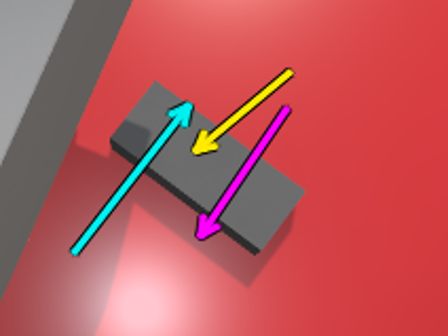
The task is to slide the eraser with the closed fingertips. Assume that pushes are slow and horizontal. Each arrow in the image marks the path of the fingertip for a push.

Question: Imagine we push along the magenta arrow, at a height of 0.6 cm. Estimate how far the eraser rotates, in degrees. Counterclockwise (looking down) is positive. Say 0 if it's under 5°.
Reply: -53
